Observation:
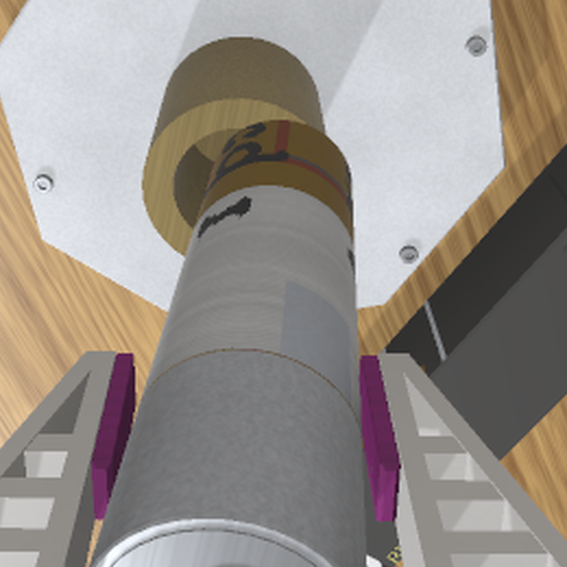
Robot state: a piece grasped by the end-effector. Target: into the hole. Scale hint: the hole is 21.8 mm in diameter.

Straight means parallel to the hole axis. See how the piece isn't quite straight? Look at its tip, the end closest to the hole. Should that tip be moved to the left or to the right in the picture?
Left
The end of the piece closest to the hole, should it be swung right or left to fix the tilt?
It should be swung left.
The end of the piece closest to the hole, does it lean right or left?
It leans right.
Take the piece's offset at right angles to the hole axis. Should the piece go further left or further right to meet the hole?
left
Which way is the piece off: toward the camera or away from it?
Toward the camera, 7.3 mm.
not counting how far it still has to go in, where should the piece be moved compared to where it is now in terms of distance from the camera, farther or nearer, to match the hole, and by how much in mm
farther, 7.3 mm
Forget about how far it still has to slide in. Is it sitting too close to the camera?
Yes
